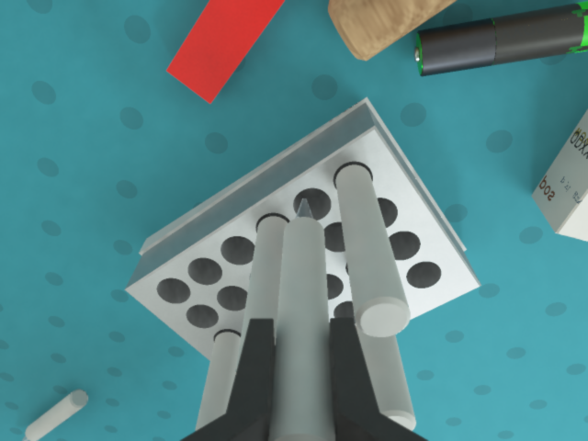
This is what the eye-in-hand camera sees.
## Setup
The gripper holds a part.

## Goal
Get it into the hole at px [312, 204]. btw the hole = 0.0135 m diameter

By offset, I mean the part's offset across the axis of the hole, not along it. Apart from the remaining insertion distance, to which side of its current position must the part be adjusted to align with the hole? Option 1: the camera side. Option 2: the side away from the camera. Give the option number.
2

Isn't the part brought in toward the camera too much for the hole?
Yes

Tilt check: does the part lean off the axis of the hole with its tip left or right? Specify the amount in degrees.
right, 0.7°

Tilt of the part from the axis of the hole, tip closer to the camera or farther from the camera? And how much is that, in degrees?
closer, 2.0°

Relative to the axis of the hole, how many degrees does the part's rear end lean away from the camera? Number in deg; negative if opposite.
+2.0

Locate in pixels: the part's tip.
[304, 200]

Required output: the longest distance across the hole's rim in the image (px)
38 px

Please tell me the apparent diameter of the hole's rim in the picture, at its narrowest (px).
33 px

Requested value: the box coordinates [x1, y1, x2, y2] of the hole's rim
[293, 187, 331, 221]

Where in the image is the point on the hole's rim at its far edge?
[312, 221]

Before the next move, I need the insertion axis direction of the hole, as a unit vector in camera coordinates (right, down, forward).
[0.02, -0.53, 0.85]

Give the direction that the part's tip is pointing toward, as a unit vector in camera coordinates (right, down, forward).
[0.03, -0.56, 0.83]

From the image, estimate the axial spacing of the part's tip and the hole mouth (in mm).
9 mm

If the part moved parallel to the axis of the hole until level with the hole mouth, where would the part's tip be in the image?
[304, 187]
